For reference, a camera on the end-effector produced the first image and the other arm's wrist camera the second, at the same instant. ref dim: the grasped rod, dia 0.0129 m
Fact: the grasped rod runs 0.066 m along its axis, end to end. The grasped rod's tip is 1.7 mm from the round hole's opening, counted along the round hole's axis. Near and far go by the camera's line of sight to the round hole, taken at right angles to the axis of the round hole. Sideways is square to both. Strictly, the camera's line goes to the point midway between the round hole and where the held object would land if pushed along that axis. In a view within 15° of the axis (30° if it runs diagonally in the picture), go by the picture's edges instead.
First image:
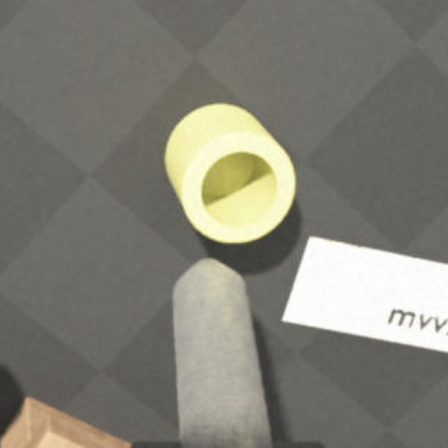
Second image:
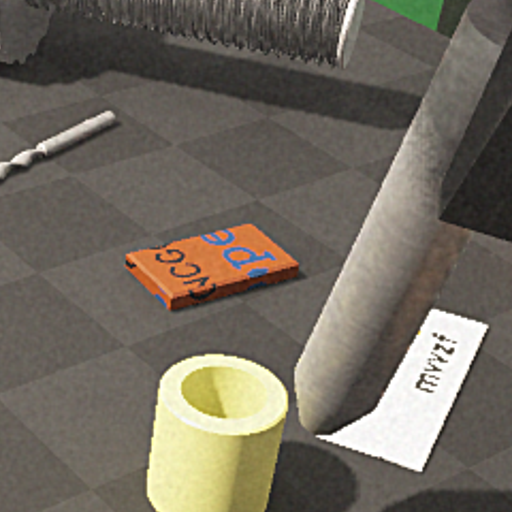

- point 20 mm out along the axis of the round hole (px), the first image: x=264, y=227
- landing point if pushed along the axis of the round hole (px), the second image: x=316, y=430
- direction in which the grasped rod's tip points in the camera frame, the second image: [-0.19, 0.63, 0.75]
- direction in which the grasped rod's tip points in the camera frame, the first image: [0.00, -0.59, 0.81]
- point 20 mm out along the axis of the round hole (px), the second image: x=243, y=281

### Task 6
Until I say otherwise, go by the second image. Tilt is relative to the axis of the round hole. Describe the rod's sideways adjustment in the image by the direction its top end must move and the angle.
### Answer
Left, 10°
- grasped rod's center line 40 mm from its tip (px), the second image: x=428, y=208

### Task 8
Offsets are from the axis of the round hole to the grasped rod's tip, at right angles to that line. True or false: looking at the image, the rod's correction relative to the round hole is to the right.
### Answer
False
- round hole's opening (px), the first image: x=239, y=189
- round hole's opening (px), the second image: x=224, y=391
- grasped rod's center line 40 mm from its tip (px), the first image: x=222, y=416
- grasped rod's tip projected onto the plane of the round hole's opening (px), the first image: x=205, y=269

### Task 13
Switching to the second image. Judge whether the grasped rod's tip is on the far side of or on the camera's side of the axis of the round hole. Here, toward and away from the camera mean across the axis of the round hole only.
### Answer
camera's side

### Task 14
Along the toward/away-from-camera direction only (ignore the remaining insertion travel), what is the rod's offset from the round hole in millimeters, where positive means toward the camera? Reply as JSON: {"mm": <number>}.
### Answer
{"mm": 5}

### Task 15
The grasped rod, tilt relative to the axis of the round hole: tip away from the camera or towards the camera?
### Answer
away
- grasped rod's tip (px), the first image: x=207, y=273
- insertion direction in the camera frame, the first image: [-0.11, -0.44, 0.89]
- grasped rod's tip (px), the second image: x=318, y=421

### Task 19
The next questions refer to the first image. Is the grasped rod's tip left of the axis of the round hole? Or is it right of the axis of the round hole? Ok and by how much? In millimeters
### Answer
left, 12 mm

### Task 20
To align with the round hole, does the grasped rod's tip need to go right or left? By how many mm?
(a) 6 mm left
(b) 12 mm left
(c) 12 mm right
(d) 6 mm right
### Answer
c

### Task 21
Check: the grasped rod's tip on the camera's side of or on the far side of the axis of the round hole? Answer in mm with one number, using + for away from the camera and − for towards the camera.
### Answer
10

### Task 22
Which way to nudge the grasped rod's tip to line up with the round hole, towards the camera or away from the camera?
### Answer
towards
